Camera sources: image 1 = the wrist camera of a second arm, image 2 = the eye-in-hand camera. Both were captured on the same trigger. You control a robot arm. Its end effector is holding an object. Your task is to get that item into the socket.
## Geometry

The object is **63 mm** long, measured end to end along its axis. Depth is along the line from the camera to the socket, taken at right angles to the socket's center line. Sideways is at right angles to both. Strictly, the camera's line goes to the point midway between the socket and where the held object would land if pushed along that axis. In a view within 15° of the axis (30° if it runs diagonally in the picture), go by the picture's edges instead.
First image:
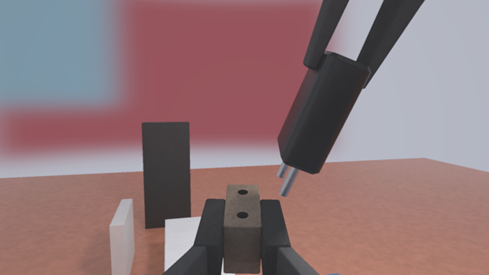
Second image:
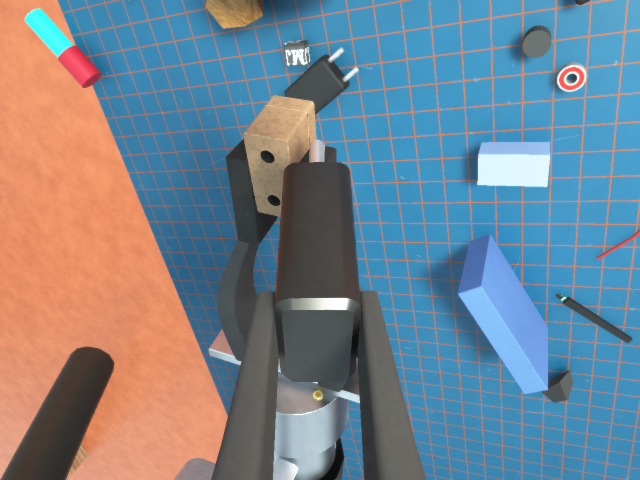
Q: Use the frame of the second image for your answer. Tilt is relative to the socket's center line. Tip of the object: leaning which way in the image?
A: Left

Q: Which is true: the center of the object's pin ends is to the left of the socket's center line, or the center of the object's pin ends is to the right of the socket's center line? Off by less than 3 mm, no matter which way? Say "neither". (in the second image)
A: right

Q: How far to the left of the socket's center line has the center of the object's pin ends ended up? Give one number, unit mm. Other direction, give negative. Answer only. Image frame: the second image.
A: -11.0

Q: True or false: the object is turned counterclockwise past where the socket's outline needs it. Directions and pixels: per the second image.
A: False

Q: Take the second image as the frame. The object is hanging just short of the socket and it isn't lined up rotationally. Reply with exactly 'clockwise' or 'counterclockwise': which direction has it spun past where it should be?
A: clockwise

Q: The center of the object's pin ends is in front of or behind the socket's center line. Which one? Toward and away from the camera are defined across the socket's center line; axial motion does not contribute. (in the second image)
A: in front

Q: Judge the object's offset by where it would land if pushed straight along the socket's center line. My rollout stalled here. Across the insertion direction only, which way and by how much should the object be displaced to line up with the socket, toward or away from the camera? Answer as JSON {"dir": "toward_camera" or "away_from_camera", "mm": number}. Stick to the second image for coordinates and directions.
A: {"dir": "away_from_camera", "mm": 18.2}

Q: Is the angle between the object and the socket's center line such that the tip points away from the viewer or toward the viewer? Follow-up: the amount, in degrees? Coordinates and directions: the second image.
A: 11 degrees away

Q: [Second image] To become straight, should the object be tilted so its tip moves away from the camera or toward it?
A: It should be tilted so its tip moves toward the camera.

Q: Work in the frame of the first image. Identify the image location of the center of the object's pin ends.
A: (281, 185)

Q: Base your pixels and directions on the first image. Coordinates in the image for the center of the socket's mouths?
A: (242, 202)

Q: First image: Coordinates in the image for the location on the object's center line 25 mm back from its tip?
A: (303, 138)

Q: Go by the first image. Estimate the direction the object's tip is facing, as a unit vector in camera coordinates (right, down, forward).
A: [-0.36, 0.88, 0.30]

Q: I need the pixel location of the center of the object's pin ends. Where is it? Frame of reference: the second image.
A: (316, 170)

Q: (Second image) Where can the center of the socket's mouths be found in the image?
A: (270, 179)

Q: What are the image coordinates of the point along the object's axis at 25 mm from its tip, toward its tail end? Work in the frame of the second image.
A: (317, 227)

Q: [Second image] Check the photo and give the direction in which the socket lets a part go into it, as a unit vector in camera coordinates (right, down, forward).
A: [0.34, -0.69, 0.64]

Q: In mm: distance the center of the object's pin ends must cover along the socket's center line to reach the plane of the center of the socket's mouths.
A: 3.3 mm

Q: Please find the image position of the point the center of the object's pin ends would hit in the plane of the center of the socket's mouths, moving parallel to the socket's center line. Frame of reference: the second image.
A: (320, 164)

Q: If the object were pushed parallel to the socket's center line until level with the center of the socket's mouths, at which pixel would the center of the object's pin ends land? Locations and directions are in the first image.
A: (281, 191)

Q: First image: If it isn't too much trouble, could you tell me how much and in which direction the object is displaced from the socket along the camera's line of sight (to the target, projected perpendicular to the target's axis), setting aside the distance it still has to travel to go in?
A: 12.0 mm away from the camera

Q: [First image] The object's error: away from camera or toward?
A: Away from the camera.

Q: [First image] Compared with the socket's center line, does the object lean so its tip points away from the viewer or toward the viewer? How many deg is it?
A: 2 degrees toward

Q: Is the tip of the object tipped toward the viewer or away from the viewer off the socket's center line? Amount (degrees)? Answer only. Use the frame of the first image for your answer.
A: 2 degrees toward
